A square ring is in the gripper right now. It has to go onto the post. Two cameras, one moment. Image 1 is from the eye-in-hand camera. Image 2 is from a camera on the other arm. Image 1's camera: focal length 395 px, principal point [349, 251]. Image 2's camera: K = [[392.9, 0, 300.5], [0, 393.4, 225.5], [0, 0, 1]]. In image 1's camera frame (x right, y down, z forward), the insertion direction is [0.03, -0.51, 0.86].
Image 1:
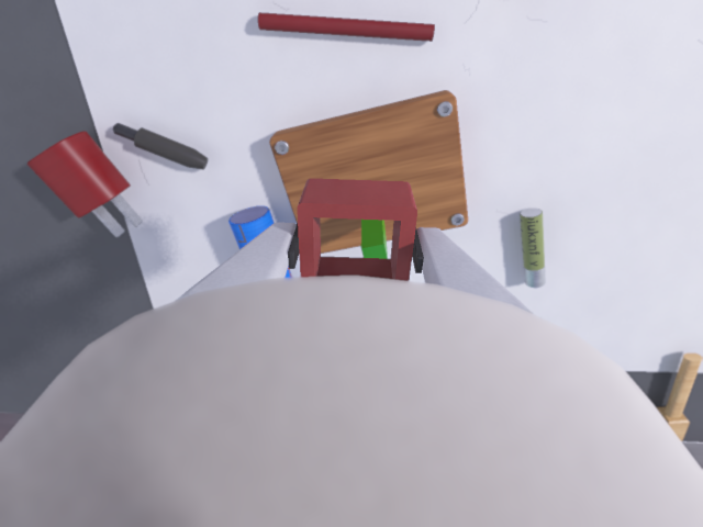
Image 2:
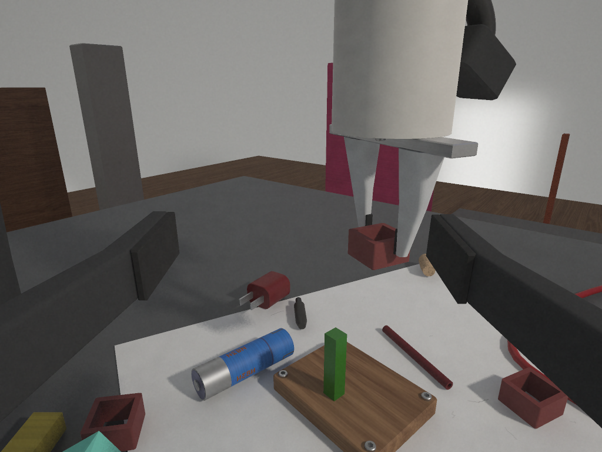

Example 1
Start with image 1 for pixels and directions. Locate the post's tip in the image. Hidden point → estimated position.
[374, 256]

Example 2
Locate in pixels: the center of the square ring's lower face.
[356, 226]

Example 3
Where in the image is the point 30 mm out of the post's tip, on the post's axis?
[377, 303]

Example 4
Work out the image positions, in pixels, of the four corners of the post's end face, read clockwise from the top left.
[361, 248], [384, 244], [388, 263], [366, 267]

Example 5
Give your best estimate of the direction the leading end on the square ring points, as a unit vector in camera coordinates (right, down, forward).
[0.03, -0.51, 0.86]

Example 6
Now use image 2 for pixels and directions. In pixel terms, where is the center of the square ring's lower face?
[377, 257]

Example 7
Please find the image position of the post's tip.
[335, 333]

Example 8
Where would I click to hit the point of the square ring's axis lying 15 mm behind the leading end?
[379, 233]

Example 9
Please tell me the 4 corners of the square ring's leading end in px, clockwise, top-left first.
[346, 253], [381, 246], [409, 261], [372, 270]

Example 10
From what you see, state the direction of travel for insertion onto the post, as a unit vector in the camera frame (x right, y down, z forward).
[0.00, 0.94, 0.34]

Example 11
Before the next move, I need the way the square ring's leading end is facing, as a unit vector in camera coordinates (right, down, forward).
[0.00, 0.94, 0.34]

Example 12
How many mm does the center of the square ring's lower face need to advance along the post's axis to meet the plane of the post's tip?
38.4 mm

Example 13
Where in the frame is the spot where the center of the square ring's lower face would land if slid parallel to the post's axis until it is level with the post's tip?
[373, 313]

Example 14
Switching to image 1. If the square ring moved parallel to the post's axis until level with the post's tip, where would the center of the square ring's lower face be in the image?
[358, 176]

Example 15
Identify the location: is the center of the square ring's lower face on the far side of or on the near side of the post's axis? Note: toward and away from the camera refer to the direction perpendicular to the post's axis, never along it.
Near side

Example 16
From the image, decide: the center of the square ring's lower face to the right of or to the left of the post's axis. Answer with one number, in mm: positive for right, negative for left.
-5.7

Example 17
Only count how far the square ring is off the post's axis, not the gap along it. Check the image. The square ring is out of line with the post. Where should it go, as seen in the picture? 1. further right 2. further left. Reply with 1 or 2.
1

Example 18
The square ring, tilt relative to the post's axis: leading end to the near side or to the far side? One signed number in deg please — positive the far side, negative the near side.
0

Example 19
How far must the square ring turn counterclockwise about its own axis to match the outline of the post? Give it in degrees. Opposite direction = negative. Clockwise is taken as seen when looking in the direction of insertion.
+15

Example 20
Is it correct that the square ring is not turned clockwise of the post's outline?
No

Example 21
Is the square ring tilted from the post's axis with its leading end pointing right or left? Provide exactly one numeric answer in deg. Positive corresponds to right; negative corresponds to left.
0
